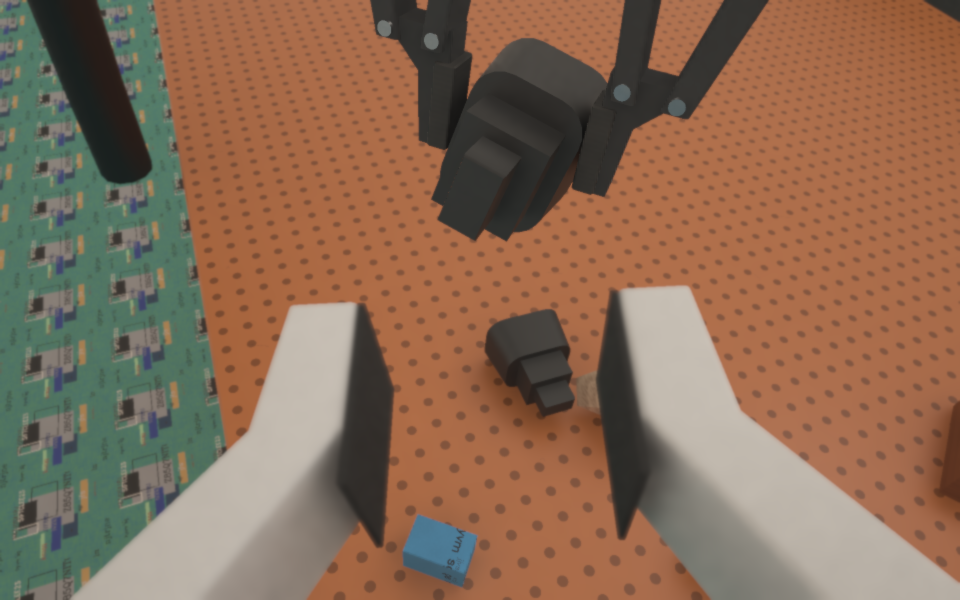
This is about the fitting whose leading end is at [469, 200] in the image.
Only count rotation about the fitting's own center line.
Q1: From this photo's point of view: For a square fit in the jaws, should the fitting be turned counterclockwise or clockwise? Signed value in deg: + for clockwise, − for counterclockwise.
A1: -13
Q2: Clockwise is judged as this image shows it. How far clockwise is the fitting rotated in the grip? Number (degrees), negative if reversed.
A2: 13
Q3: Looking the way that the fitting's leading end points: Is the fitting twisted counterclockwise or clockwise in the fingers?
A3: counterclockwise
